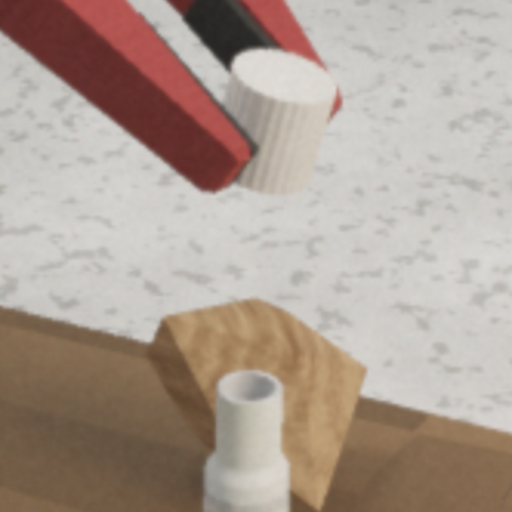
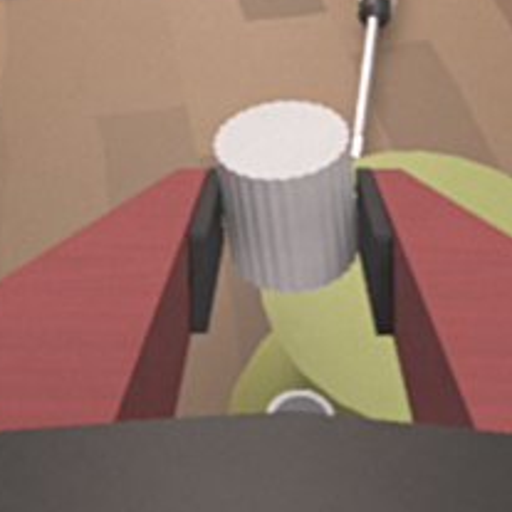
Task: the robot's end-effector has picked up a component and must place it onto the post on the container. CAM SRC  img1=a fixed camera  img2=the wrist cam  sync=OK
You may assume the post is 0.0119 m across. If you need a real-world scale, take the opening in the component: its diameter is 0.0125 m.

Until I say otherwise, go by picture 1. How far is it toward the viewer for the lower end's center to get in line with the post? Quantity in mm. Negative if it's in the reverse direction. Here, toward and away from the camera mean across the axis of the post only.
0

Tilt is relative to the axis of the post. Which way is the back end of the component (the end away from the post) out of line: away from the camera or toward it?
Toward it

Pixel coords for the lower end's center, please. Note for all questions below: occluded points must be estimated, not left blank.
(259, 167)

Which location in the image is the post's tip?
(249, 386)

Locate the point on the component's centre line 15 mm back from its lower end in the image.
(280, 93)

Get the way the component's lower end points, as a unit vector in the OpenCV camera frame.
[-0.26, 0.85, 0.47]

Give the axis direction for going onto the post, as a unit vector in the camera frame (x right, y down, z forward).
[-0.05, 0.89, 0.45]

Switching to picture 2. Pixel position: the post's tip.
(300, 422)

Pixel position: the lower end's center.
(294, 247)

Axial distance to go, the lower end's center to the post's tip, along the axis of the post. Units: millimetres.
44 mm

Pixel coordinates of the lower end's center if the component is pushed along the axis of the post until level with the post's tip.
(296, 421)

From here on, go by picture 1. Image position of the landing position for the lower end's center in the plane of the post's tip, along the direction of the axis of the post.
(252, 385)
